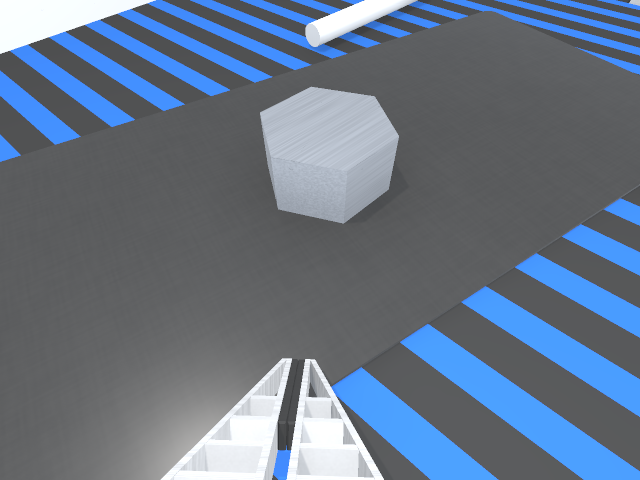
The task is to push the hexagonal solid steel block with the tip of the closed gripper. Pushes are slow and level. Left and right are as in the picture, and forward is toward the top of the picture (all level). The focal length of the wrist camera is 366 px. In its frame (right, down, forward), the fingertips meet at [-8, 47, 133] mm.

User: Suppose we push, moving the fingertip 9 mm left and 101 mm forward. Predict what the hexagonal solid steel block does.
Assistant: It slides, and turns clockwise by about 20° (seen from above).

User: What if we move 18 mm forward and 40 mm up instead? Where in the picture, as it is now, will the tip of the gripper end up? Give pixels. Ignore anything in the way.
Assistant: [293, 267]
